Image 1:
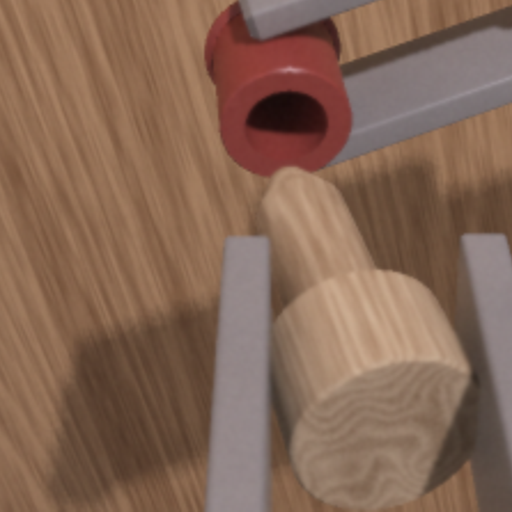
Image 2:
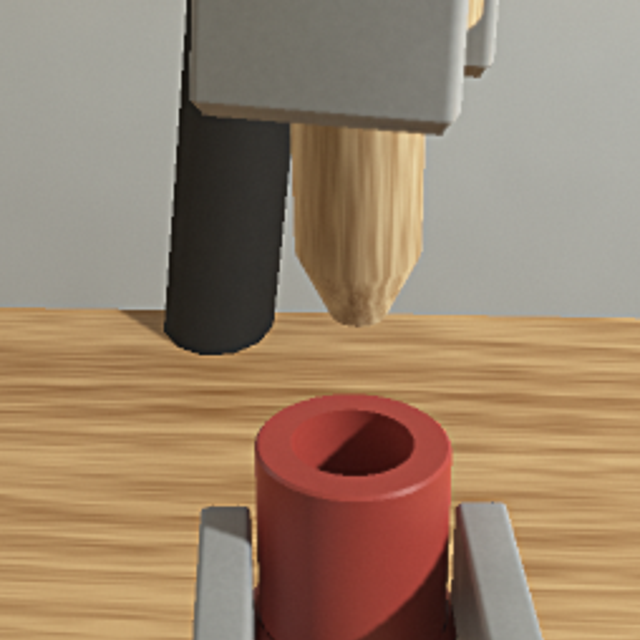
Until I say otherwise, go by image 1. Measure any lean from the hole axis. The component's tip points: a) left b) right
a

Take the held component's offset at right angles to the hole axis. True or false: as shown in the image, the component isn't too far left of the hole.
False

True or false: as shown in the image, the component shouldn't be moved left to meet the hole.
True

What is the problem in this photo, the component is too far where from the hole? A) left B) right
A
